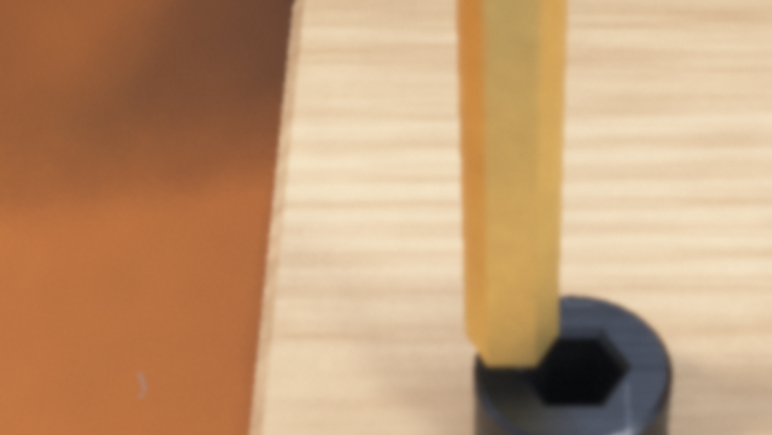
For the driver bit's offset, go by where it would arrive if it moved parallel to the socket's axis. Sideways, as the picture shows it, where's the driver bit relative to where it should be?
Too far left
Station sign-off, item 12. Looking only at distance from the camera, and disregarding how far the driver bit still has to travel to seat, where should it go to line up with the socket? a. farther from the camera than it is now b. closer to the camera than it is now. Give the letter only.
b
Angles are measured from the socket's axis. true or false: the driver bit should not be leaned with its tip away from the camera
true
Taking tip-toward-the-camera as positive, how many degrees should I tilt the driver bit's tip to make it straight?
2 degrees
